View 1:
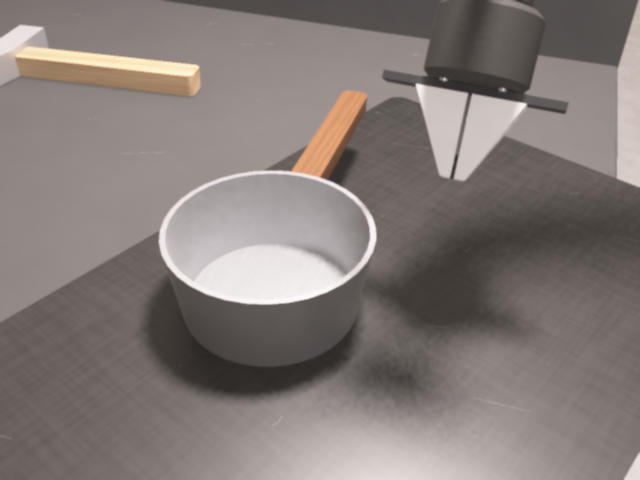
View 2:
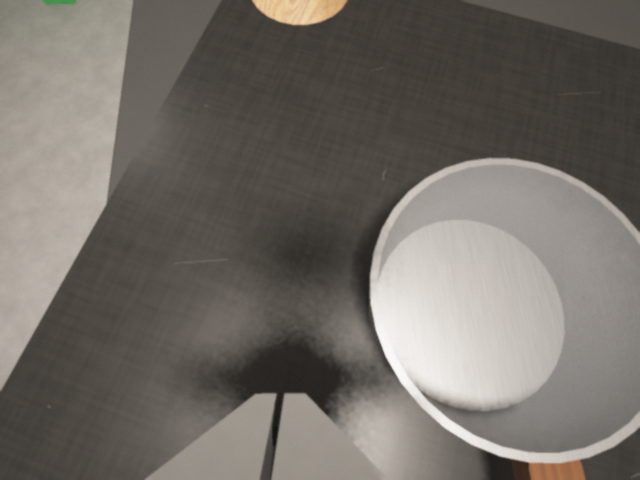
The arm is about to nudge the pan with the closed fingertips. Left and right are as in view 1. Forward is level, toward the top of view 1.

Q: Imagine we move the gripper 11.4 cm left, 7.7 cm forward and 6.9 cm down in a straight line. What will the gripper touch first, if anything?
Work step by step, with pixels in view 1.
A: Path of the gripper's tip: (452, 178) to (273, 196)
Height above the table: 10.2 cm to 3.3 cm
After 8.7 cm, a finger hits the pan at (342, 189).
Answer: The pan
